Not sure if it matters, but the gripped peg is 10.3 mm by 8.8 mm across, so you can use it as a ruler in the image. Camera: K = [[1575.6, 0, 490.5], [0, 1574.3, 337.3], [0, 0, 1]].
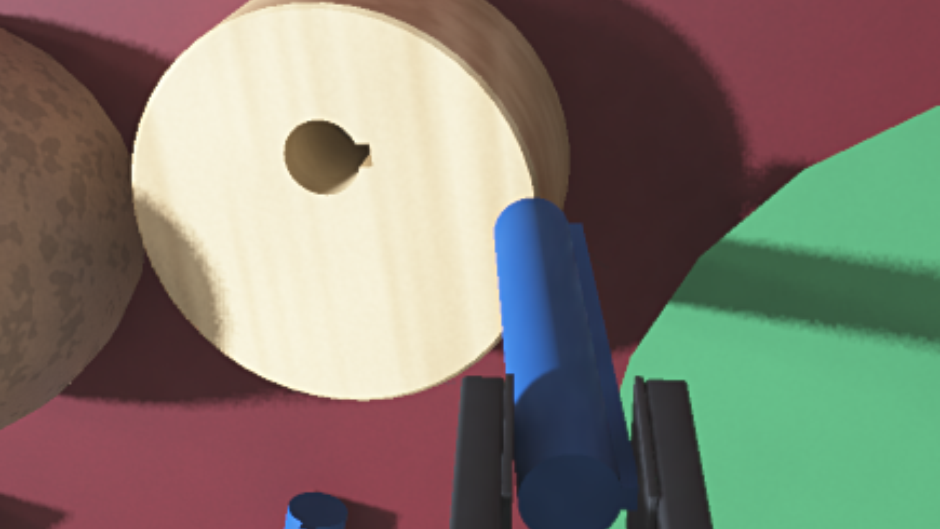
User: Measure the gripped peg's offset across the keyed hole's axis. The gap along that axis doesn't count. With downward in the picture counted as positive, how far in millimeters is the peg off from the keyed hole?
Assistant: +6 mm
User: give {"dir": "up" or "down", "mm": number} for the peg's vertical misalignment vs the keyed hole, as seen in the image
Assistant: {"dir": "down", "mm": 6}
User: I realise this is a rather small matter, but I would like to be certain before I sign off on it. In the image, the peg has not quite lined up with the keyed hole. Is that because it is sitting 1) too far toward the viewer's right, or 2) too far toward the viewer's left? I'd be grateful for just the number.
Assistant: 1
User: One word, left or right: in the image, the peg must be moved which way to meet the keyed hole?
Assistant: left
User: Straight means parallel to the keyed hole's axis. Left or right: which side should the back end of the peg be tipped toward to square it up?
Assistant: Left
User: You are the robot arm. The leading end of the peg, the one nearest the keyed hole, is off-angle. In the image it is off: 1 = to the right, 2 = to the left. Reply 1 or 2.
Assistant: 2
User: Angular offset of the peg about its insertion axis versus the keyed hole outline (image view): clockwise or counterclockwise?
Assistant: clockwise
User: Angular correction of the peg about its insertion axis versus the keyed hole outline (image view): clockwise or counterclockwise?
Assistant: counterclockwise
